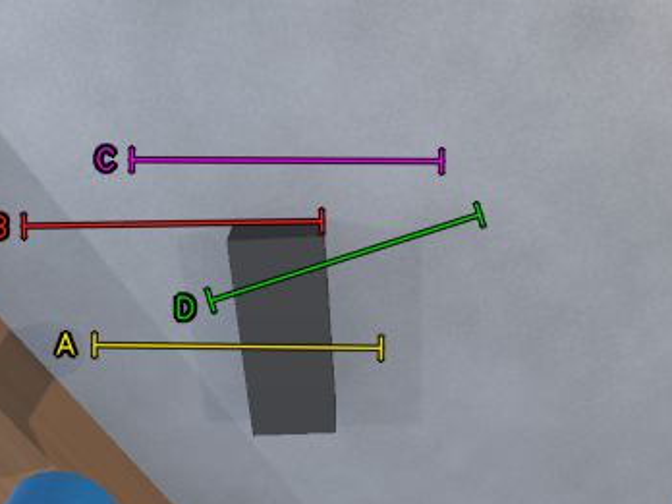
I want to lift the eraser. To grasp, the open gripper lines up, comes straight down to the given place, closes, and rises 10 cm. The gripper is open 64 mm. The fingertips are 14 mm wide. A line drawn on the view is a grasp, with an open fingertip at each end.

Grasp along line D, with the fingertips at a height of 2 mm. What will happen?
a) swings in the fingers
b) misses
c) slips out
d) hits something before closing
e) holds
e
